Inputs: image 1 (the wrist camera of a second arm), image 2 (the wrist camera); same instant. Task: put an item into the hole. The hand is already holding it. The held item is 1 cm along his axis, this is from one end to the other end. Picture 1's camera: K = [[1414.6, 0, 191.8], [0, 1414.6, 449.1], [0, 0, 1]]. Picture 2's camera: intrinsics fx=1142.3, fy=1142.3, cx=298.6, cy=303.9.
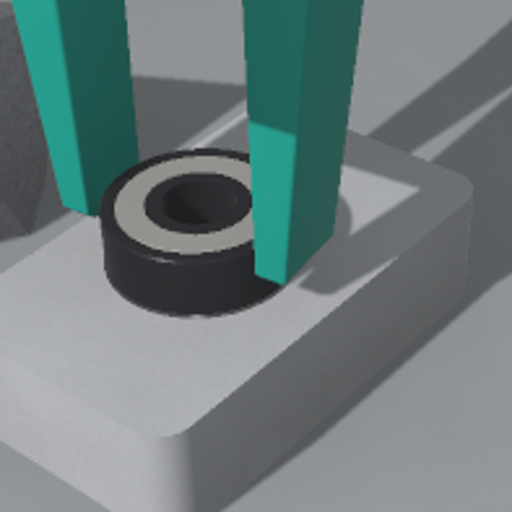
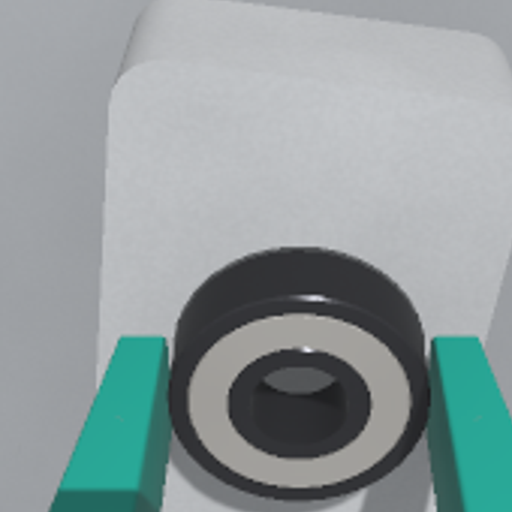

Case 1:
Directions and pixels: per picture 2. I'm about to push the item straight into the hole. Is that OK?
Yes. It's lined up and straight, so guide it straight in.
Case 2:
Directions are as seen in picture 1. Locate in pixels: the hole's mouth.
(202, 256)
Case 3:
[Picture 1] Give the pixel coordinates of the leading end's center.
(201, 253)
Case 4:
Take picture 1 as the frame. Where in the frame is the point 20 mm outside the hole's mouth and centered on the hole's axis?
(194, 147)
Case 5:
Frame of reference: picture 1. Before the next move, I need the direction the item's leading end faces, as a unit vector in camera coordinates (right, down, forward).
[0.06, 0.71, 0.70]
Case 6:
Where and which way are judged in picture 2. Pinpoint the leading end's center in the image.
(299, 356)
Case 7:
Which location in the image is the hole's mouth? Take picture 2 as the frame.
(299, 354)
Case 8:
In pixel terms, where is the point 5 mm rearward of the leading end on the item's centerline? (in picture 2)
(299, 381)
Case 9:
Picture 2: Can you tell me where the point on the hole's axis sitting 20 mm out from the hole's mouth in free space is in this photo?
(299, 462)
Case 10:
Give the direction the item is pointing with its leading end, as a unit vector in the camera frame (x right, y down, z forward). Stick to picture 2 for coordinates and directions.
[0.00, -0.56, 0.83]
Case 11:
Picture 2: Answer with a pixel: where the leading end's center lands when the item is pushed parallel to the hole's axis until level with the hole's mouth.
(299, 354)
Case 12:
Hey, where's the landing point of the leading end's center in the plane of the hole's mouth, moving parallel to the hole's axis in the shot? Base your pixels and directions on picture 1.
(202, 256)
